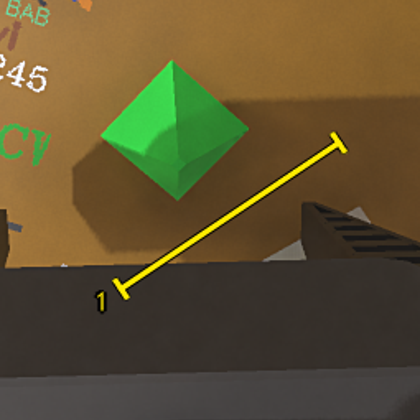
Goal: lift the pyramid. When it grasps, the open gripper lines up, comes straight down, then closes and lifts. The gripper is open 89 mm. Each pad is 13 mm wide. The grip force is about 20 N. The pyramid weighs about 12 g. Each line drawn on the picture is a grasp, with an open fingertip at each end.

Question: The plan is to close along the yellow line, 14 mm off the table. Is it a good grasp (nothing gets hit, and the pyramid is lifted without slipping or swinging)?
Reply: No
